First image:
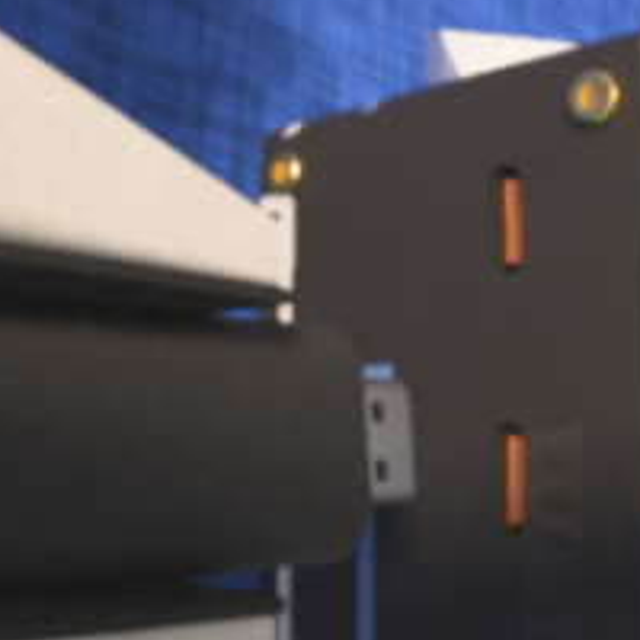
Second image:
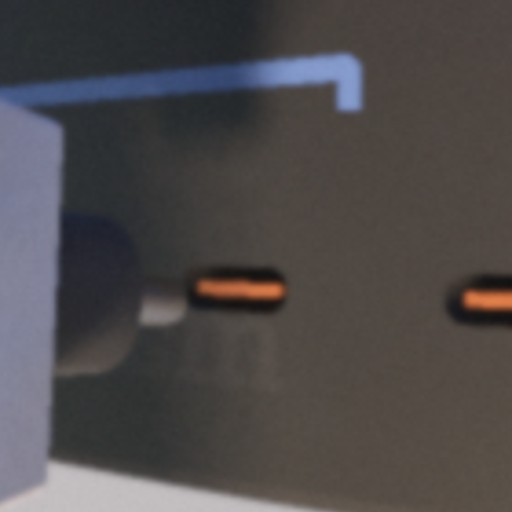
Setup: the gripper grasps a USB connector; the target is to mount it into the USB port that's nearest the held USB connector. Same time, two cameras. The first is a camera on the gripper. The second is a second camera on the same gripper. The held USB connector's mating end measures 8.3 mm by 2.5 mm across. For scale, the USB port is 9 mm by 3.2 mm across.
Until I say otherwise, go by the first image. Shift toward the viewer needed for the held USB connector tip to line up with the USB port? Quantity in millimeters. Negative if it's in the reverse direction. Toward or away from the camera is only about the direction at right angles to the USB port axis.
-1

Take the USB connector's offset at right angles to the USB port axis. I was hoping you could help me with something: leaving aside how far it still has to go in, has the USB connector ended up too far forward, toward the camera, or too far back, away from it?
forward

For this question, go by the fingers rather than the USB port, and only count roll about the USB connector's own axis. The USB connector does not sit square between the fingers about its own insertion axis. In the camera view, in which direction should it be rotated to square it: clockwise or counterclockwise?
Clockwise

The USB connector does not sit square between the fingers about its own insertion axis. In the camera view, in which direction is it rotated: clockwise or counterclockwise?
Counterclockwise

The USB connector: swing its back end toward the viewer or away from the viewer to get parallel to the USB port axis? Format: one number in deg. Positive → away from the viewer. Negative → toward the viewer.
-1

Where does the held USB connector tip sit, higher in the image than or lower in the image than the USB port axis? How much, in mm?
3 mm higher

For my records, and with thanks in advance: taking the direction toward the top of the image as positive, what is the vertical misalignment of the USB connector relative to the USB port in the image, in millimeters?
+3 mm

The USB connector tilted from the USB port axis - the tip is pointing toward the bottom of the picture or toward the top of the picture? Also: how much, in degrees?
1° up

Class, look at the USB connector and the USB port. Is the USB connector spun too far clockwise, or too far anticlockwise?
anticlockwise

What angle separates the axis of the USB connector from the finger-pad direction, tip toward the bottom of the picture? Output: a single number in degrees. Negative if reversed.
-2

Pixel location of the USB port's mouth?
[507, 480]

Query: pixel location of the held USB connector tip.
[399, 442]

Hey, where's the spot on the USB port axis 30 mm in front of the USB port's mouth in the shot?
[198, 494]

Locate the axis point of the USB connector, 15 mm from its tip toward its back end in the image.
[220, 444]

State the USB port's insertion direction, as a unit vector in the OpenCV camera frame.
[0.71, 0.06, 0.70]

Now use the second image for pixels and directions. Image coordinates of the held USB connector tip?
[132, 302]

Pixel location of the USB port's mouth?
[232, 289]

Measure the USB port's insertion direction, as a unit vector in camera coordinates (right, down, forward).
[0.70, 0.09, 0.70]

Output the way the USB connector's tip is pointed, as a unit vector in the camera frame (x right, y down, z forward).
[0.71, 0.11, 0.69]

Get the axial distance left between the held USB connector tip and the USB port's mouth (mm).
14

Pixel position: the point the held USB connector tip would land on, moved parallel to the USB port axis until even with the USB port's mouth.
[267, 305]

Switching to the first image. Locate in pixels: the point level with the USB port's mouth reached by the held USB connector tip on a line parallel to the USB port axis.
[518, 441]

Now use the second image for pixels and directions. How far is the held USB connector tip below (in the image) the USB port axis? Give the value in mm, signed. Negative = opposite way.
1
